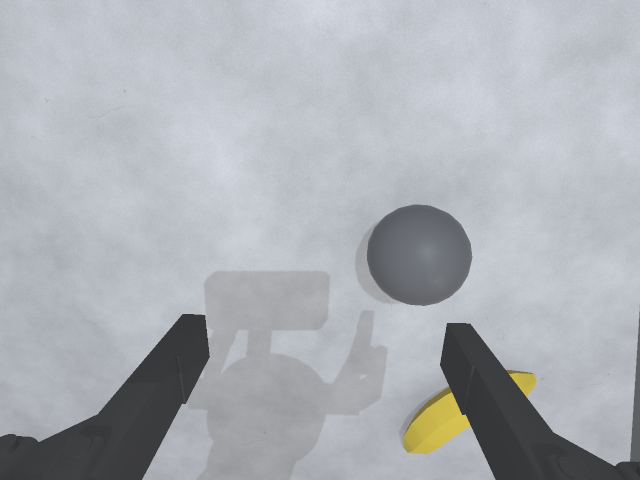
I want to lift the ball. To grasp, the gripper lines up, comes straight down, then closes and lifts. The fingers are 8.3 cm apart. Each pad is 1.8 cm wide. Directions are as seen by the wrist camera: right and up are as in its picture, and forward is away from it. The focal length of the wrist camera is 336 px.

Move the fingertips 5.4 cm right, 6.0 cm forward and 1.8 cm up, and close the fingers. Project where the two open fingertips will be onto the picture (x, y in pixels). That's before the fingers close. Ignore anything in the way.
[346, 270] and [504, 275]

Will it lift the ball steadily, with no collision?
No.

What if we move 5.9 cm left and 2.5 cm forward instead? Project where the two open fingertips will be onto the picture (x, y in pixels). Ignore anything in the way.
[90, 319] and [282, 325]

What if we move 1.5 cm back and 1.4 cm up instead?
[191, 303] and [460, 312]
